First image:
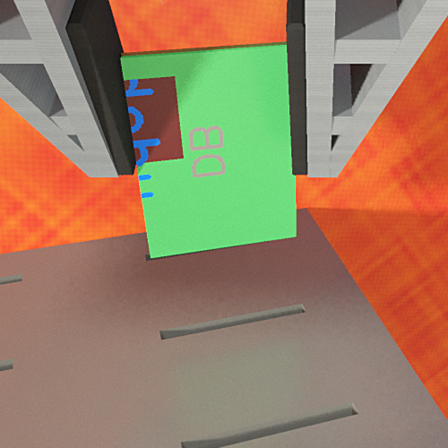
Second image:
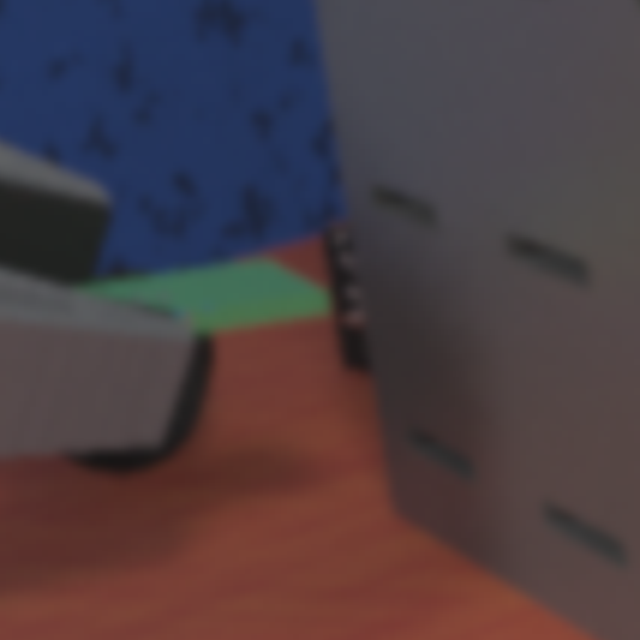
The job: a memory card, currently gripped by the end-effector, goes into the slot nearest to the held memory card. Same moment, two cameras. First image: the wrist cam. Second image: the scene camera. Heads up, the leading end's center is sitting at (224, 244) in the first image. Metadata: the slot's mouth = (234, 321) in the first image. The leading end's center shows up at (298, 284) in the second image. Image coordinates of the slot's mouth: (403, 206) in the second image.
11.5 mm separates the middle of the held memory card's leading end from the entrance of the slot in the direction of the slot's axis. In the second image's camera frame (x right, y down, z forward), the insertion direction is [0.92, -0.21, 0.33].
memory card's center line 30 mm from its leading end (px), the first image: (210, 62)
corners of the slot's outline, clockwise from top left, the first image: (159, 330), (302, 303), (306, 311), (161, 340)
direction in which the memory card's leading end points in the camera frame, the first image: [-0.01, 0.84, 0.55]
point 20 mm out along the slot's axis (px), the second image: (204, 239)
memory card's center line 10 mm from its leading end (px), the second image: (198, 300)
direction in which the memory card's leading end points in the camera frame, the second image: [0.93, -0.19, 0.33]
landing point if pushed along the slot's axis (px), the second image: (411, 265)
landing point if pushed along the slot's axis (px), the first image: (229, 301)
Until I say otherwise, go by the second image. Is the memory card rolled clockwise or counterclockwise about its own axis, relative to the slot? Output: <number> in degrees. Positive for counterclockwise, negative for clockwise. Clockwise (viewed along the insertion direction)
-1
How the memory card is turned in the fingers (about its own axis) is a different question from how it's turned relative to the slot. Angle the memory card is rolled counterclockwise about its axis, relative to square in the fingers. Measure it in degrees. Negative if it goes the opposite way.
17
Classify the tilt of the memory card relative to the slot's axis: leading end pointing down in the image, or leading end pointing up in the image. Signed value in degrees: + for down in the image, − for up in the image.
1
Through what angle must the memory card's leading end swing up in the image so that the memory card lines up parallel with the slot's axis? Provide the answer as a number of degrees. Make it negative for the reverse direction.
1
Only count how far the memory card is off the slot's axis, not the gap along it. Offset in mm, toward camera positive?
-1.2 mm
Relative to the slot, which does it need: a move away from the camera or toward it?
toward
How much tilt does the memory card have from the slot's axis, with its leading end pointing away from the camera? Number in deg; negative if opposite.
0
